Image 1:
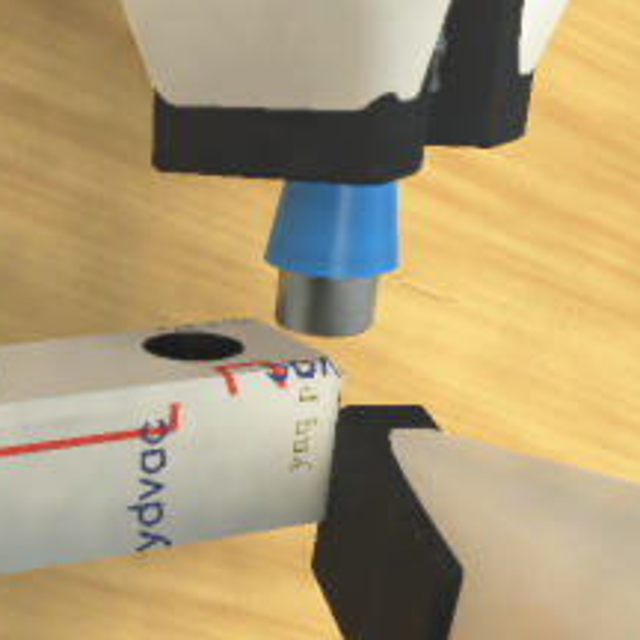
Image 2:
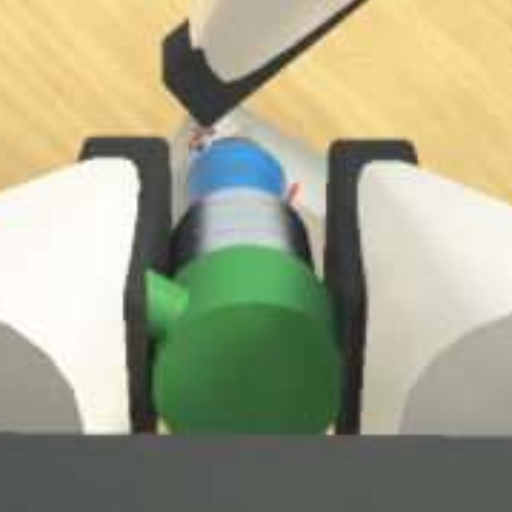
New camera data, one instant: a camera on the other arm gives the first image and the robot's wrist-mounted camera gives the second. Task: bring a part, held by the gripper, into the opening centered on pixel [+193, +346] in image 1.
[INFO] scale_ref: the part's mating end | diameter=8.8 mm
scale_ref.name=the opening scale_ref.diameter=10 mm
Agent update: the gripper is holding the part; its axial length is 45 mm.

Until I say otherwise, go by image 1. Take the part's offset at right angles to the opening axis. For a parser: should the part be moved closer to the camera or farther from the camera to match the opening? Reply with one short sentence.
It should be moved farther from the camera.
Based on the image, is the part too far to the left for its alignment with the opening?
No
